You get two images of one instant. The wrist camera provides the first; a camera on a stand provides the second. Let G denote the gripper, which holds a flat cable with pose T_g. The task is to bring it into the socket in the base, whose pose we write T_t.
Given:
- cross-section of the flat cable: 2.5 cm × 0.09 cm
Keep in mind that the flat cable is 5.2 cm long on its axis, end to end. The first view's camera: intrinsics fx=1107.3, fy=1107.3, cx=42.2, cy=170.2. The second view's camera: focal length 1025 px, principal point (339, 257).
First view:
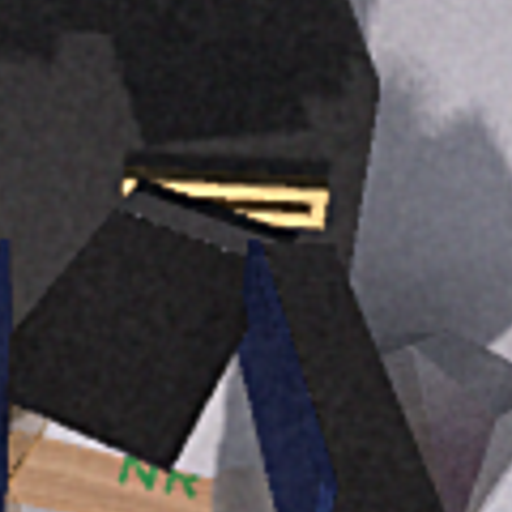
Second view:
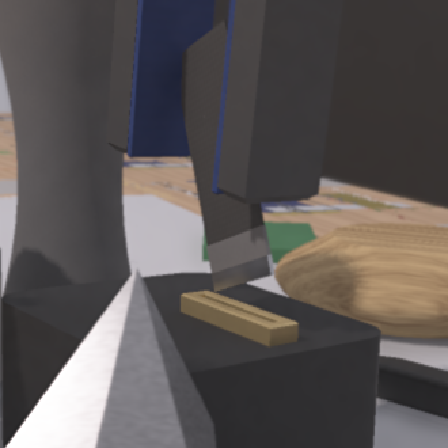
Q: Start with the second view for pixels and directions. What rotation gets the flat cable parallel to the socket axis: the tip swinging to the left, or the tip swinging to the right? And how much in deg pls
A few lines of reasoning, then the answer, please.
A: Tip at (243, 283)
50 mm back along its center line: (200, 50)
If it were straight, that would be at (252, 37)
The difference has a component of 53.5 px to the left
At about 4.93 px/mm, that's 53.5 / 4.93 = 10.9 mm
Its tail end leans asin(10.9 / 50) = 13° that way, so its tip points to the right
Answer: 13° left
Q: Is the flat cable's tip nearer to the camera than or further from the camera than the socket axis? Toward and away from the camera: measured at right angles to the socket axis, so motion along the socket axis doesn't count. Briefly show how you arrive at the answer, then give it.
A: The second view: tip at (243, 283), socket at (237, 307)
The first view: tip at (217, 206), socket at (223, 204)
Let g be the gap along the axis, d the offset away from the second view's camera, and s the offset to the right in the second view
s ≈ 1.1 mm
In the second view it looks 4.9 mm out along the axis: 0.97 g + 0.24 d = 4.9
In the first view it looks 0.2 mm out along the axis: 0.52 g - 0.6 d - 0.61 s = 0.2
Solving: g = 4.5 mm, d = 2.4 mm
Answer: further
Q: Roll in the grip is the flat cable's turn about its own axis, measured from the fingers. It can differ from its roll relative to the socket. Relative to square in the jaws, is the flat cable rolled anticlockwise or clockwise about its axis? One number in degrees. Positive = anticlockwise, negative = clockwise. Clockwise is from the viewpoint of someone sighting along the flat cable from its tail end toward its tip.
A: -7
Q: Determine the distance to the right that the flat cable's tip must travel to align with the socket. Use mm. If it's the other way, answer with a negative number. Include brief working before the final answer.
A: Tip at (243, 283), socket at (237, 307)
Gap along the axis ≈ 4.5 mm
Pushed straight in, it lands at (242, 304)
Its miss has a component of 5.4 px to the right
Scale that way ≈ 4.85 px/mm
Offset = 5.4 / 4.85 = 1.1 mm
Answer: -1.1
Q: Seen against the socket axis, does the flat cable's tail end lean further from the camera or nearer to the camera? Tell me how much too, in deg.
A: 16° further
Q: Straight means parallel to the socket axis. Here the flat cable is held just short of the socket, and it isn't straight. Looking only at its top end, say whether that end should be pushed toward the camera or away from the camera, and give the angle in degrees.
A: Toward the camera, 16°
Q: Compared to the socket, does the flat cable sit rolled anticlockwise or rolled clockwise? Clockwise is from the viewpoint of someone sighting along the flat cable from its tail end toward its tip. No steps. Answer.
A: clockwise
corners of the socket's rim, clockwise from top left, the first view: (138, 194), (311, 203), (309, 214), (137, 205)
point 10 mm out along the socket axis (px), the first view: (225, 240)
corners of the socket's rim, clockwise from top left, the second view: (197, 294), (204, 293), (280, 320), (272, 322)
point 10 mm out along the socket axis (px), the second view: (238, 259)
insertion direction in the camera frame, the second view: [-0.06, 0.98, 0.19]
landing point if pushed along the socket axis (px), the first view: (216, 191)
